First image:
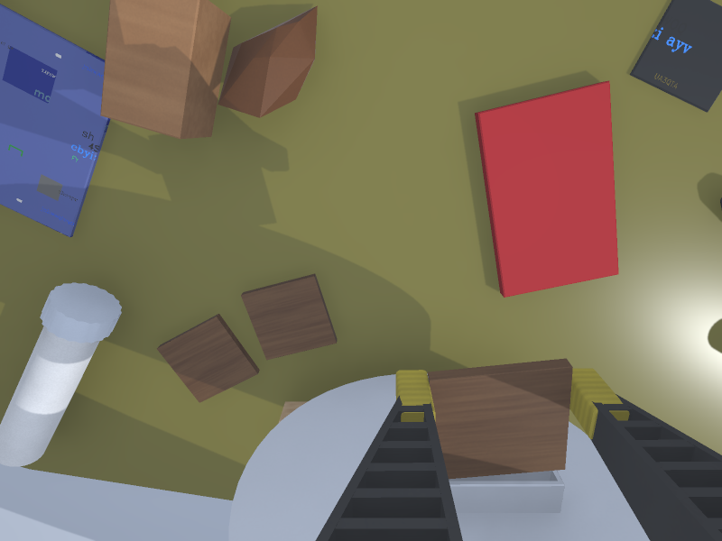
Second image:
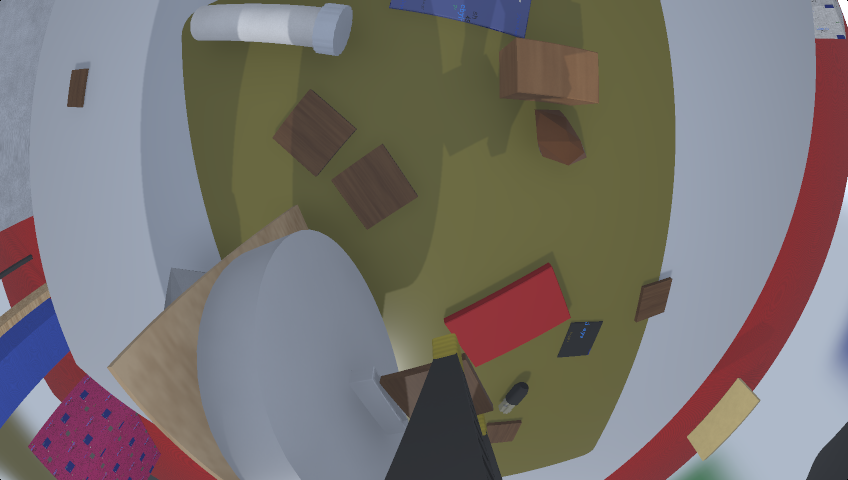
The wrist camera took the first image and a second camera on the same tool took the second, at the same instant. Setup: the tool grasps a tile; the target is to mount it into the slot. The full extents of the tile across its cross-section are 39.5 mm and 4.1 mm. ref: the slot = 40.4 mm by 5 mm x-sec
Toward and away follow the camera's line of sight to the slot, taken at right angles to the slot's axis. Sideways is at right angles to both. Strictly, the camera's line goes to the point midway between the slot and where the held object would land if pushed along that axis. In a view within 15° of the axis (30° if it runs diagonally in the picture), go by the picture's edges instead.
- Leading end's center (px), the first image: [499, 469]
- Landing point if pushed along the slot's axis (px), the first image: [498, 478]
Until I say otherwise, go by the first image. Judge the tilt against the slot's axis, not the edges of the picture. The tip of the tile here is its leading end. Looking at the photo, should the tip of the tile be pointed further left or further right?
It should be pointed further left.
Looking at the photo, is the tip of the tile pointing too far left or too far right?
It's pointing too far right.
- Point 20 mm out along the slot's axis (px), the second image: [432, 392]
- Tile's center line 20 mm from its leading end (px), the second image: [440, 395]
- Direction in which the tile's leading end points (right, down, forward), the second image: [-0.91, 0.37, 0.19]
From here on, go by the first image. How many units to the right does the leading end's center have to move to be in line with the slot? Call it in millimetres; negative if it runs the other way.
-2.1
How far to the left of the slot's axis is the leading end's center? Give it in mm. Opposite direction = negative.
-2.1
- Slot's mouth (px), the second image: [392, 401]
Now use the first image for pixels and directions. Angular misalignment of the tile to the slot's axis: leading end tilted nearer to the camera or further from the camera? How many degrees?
6 deg further
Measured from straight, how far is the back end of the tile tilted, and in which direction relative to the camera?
6°, toward the camera
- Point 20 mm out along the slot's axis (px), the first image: [496, 423]
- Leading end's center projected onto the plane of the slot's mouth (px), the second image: [393, 406]
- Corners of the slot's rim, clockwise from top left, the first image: [428, 469], [551, 468], [557, 480], [430, 481]
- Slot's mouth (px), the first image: [491, 474]
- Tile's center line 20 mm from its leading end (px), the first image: [498, 421]
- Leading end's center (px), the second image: [400, 404]
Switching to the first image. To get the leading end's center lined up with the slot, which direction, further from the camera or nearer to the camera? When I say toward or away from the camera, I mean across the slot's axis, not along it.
Further
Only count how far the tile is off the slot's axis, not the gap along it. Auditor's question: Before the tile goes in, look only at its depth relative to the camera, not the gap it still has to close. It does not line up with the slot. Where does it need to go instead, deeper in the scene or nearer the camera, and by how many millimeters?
Deeper in the scene, 0.9 mm
